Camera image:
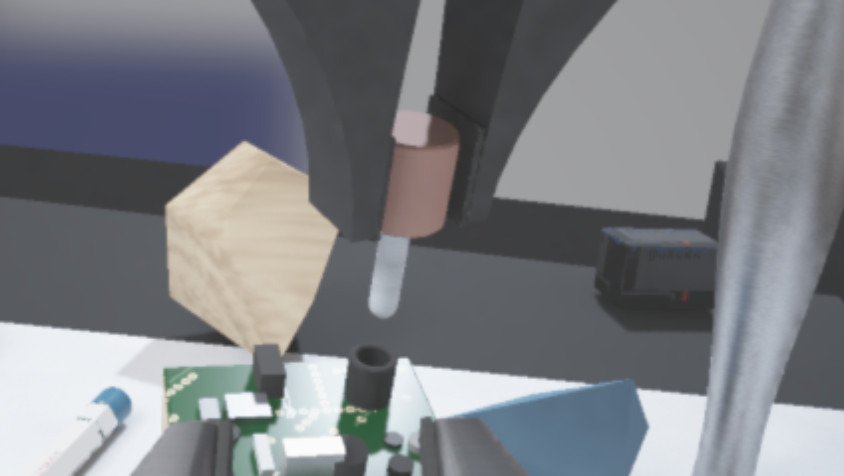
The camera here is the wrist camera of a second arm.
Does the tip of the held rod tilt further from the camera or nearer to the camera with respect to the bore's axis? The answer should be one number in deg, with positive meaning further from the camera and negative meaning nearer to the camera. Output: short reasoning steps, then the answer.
Tip at (381, 315)
30 mm back along its center line: (406, 166)
If it were straight, that would be at (405, 166)
The difference has a component of 0.0 px further from the camera
At about 2.43 px/mm, that's 0.0 / 2.43 = 0.0 mm
Its tail end leans asin(0.0 / 30) = 0° that way
Answer: 0
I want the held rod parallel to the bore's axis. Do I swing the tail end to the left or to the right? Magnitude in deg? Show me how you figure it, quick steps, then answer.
Tip at (381, 315)
30 mm back along its center line: (406, 166)
If it were straight, that would be at (405, 166)
The difference has a component of 0.4 px to the right
At about 5.97 px/mm, that's 0.4 / 5.97 = 0.1 mm
Its tail end leans asin(0.1 / 30) = 0° that way
Answer: 0°
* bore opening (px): (373, 355)
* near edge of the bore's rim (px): (372, 365)
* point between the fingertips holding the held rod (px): (397, 214)
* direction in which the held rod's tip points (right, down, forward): [-0.11, 0.85, 0.52]
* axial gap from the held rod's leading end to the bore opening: 9.5 mm
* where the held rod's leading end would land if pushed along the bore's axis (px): (374, 357)
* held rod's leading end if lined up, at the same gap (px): (380, 313)
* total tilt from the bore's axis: 0°
